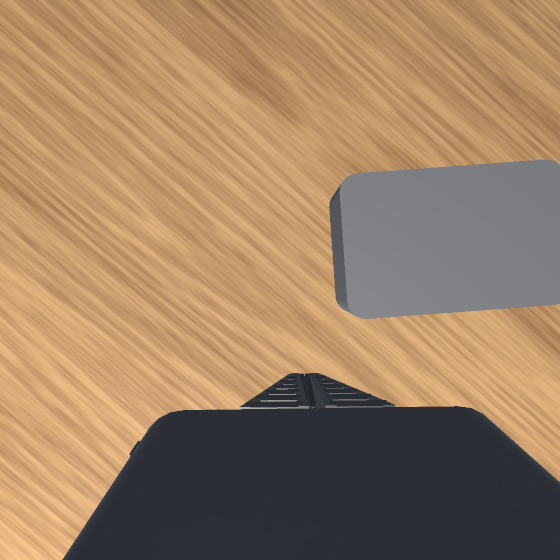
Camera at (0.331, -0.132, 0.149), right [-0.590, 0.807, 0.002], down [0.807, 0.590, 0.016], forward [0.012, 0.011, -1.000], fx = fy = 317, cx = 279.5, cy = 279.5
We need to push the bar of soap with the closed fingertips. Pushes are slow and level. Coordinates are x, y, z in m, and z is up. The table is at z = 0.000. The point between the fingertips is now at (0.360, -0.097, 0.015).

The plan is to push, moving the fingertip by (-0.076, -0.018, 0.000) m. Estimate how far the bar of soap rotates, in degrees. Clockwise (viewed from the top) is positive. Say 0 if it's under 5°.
32
